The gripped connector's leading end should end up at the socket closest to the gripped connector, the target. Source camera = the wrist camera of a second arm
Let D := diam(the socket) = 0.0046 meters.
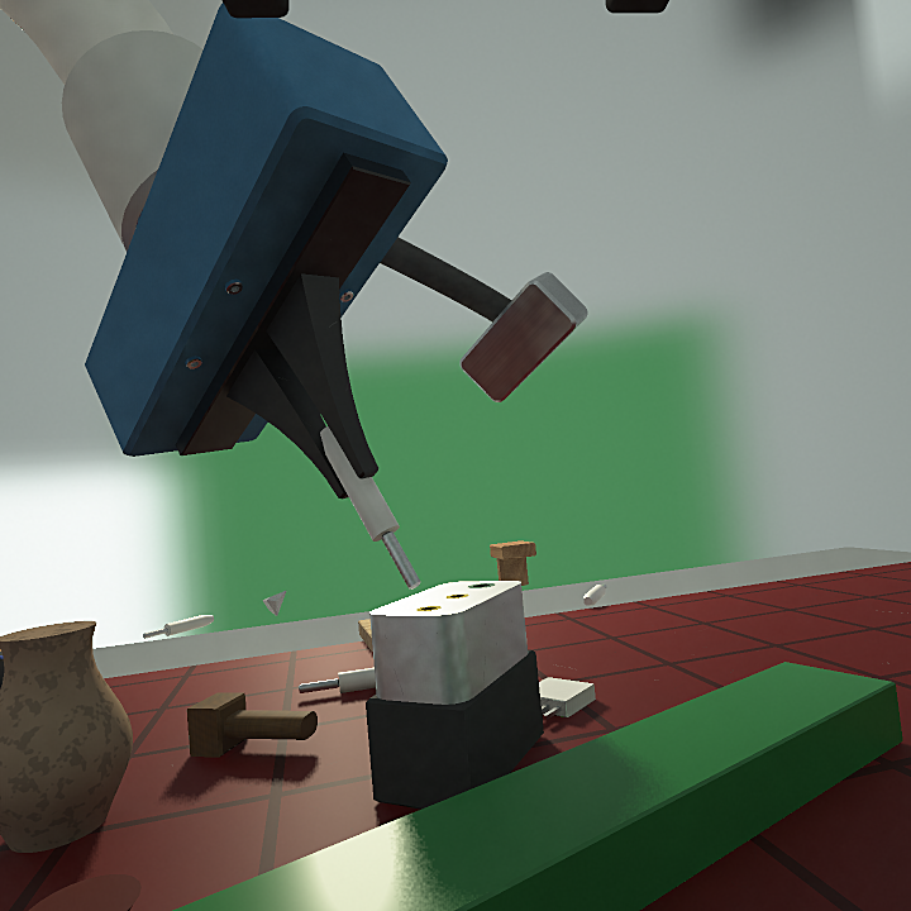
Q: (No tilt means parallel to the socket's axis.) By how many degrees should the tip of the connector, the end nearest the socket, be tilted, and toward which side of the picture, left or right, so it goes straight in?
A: 24° to the left
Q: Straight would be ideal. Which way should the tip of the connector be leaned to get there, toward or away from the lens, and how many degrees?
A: Away from the lens, 16°
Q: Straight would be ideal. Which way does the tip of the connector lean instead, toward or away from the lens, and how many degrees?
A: Toward the lens, 16°
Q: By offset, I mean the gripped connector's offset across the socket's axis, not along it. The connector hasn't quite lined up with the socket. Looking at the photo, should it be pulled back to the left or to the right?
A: It should be pulled back to the right.
